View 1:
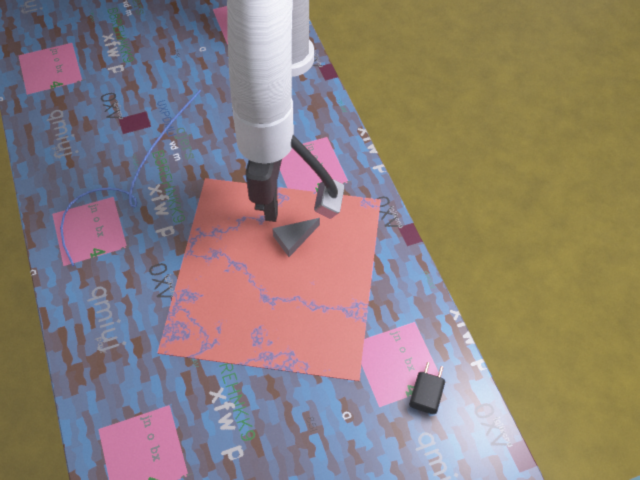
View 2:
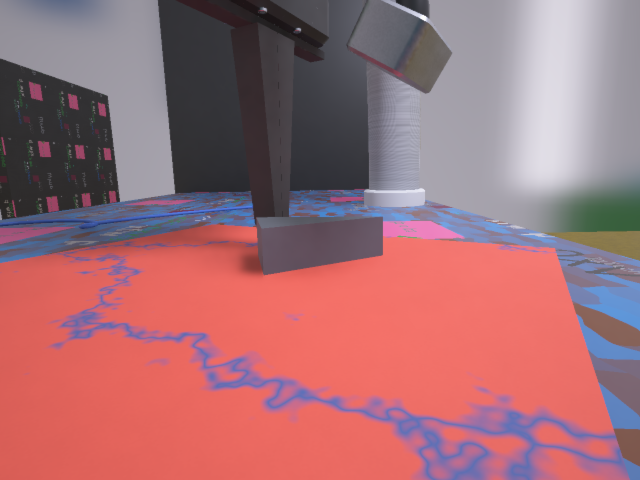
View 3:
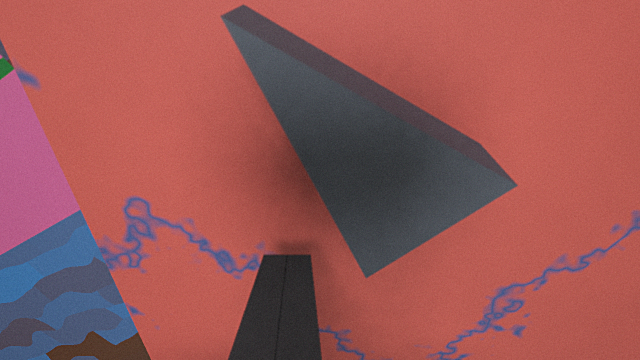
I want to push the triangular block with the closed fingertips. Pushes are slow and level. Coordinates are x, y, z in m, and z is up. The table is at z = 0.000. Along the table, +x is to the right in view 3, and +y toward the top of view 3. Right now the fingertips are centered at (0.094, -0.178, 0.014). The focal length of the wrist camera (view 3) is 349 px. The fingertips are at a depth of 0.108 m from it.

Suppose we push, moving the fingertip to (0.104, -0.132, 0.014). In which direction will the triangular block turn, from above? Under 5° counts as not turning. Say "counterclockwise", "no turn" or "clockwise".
clockwise

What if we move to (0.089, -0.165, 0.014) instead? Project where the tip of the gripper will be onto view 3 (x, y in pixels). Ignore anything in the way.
(267, 237)

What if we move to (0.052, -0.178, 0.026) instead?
(132, 301)

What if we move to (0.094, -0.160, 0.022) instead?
(283, 244)

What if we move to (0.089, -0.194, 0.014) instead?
(274, 305)

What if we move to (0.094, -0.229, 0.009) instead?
(296, 352)

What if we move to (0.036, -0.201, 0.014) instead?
(121, 318)
